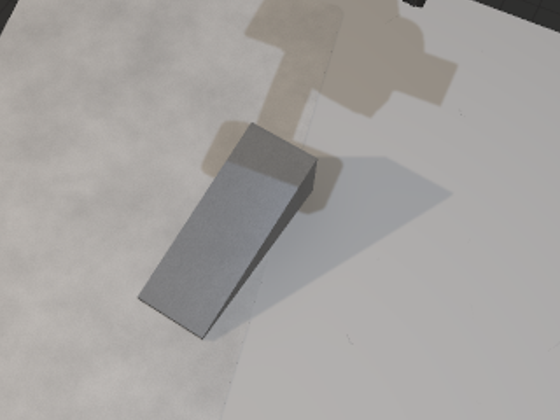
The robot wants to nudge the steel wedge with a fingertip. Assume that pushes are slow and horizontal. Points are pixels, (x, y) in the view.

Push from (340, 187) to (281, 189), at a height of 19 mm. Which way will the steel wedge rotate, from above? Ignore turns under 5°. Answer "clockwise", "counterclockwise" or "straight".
counterclockwise
